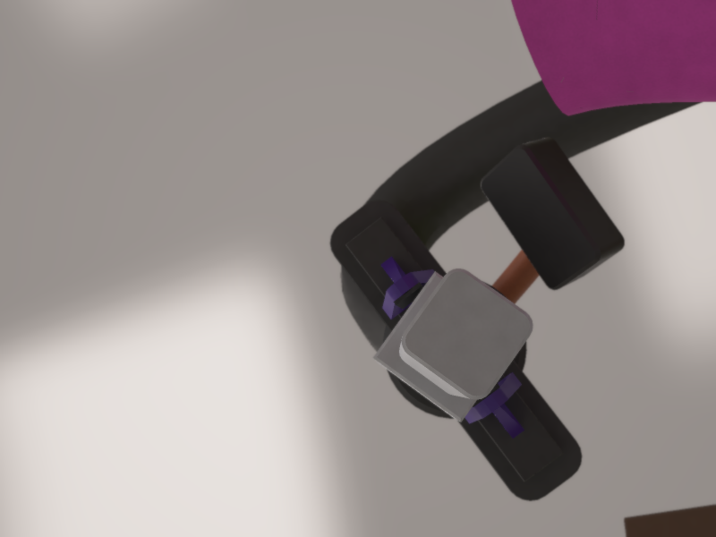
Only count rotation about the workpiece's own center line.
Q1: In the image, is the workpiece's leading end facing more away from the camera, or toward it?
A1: Toward
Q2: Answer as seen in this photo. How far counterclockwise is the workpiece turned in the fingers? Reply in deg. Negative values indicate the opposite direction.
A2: 17
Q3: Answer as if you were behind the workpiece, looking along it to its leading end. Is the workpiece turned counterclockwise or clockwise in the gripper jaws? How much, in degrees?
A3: 17 deg clockwise
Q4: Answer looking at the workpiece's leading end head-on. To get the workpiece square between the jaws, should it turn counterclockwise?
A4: No
